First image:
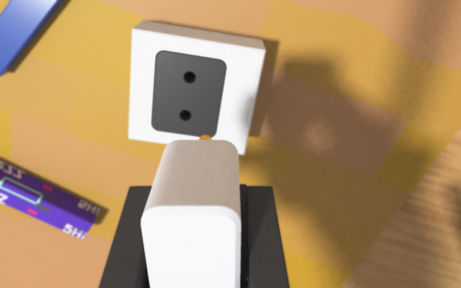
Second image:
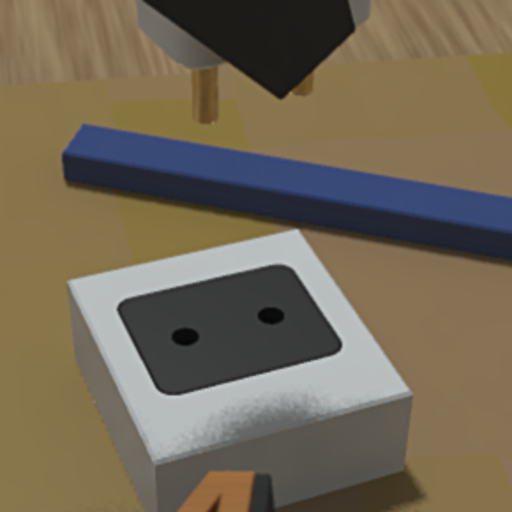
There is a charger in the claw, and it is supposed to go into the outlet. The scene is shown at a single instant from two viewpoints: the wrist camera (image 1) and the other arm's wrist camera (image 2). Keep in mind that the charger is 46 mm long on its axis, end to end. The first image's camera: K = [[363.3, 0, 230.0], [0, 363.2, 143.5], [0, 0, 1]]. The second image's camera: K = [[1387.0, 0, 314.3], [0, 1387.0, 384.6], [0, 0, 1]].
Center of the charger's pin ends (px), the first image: x=206, y=166
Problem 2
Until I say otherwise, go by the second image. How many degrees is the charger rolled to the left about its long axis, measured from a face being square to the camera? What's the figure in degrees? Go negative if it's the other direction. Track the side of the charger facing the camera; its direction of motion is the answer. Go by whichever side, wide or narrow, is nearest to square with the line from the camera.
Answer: -31
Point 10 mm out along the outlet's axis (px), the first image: x=185, y=104
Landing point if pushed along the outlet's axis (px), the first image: x=213, y=100
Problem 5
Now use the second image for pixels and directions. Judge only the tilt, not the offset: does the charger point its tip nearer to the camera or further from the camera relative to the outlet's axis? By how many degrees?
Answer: 0°
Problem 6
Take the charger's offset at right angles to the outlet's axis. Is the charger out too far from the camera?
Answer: No
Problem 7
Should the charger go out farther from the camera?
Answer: Yes
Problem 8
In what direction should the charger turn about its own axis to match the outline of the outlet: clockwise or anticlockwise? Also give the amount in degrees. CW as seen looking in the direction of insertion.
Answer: Clockwise, 9°
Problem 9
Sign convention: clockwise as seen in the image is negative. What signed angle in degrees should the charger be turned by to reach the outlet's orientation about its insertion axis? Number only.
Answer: -9
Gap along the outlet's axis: 59.6 mm
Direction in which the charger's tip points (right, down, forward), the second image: [-0.04, 0.73, 0.68]
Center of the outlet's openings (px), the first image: x=187, y=96
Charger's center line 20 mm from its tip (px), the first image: x=202, y=204
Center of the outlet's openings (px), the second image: x=228, y=326
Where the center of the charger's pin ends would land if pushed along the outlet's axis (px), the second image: x=250, y=363
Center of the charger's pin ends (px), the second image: x=254, y=105
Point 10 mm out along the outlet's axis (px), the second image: x=228, y=288
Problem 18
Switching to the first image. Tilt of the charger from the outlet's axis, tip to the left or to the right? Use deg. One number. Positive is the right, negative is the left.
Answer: 0
